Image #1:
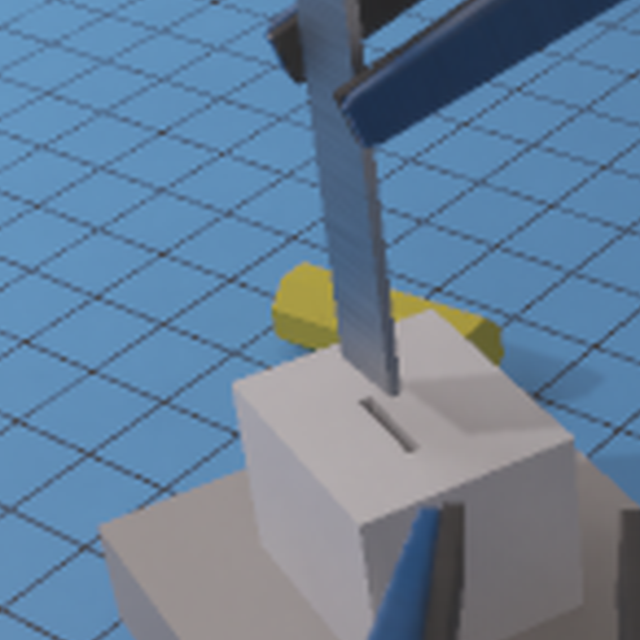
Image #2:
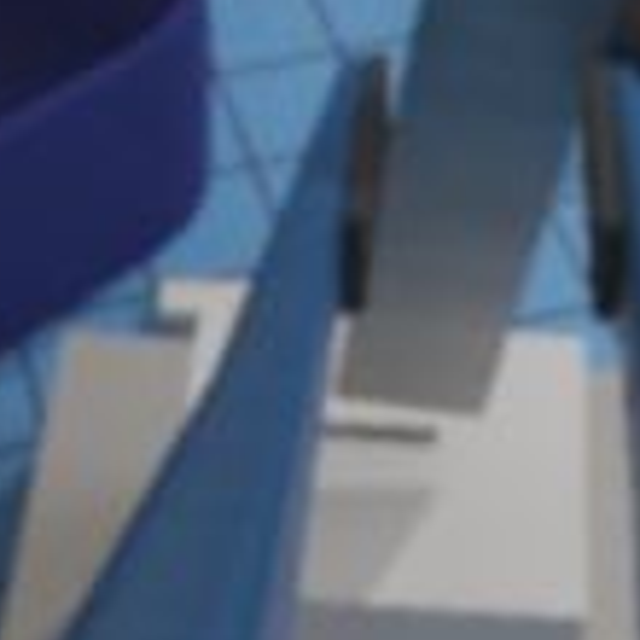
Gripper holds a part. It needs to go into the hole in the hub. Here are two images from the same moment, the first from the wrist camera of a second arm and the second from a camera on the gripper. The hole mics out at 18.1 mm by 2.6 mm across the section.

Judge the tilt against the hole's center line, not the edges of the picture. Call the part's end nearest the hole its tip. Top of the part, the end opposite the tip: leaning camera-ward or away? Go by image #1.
Away
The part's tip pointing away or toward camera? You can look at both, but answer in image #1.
toward
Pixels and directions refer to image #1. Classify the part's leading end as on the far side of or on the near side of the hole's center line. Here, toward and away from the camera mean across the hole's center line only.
far side
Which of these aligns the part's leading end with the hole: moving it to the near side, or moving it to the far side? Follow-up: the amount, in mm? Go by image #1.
4.7 mm to the near side
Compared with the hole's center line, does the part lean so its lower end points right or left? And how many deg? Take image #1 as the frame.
1° left
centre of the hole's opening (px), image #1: (389, 424)
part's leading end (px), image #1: (371, 375)
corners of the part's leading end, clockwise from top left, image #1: (341, 357), (353, 354), (401, 394), (389, 398)
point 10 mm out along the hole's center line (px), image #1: (382, 374)
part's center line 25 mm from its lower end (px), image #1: (354, 236)
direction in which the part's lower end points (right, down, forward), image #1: [0.06, 0.83, 0.55]
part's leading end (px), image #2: (407, 401)
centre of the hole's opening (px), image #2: (361, 431)
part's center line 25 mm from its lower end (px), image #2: (442, 275)
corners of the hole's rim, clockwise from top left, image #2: (286, 417), (438, 428), (437, 446), (284, 435)
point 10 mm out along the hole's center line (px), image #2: (364, 381)
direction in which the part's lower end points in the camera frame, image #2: [-0.17, 0.64, 0.75]
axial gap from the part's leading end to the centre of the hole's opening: 6.8 mm
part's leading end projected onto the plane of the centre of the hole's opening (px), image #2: (404, 435)
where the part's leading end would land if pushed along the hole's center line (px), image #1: (375, 409)
